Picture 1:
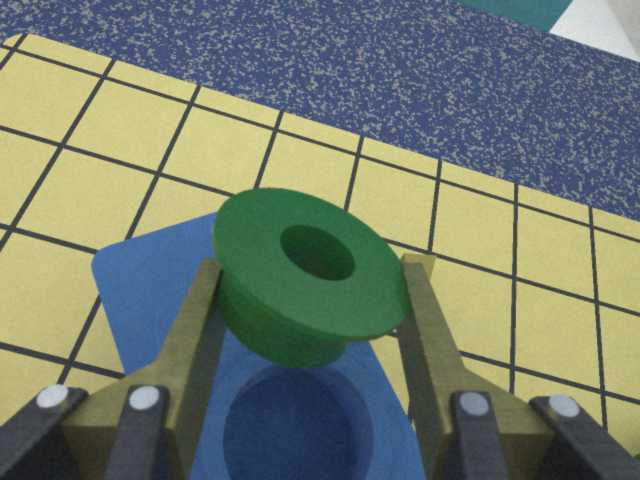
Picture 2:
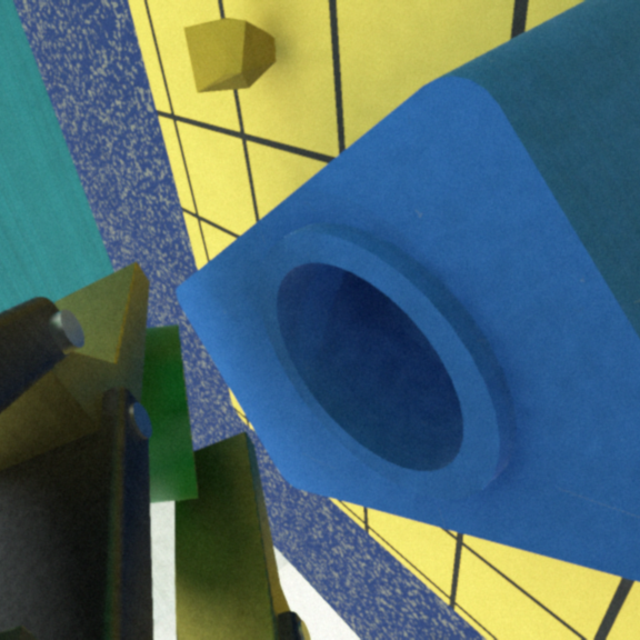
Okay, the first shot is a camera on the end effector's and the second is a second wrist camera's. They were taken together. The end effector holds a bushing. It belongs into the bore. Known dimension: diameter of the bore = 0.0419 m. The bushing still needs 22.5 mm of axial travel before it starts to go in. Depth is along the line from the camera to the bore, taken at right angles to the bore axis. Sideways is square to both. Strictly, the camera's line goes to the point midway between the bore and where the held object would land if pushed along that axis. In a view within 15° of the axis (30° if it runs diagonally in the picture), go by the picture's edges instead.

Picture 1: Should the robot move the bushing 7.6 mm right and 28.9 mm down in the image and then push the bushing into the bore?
Not yet. Tilt the bushing's rear end 14° left and 26° down in the image, pivoting on its leading end. Then make that move, and guide it straight in.
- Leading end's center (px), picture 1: (287, 308)
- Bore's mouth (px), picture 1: (300, 435)
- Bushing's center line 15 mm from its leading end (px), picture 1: (310, 266)
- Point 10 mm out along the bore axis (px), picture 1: (306, 433)
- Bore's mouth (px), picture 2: (355, 368)
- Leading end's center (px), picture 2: (188, 409)
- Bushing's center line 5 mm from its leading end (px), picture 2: (165, 411)
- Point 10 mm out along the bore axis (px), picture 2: (313, 398)
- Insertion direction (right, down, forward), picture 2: [0.82, -0.49, 0.30]
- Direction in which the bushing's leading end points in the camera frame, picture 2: [0.99, -0.12, -0.02]
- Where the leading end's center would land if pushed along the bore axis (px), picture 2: (269, 356)
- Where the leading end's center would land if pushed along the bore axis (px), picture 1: (277, 330)
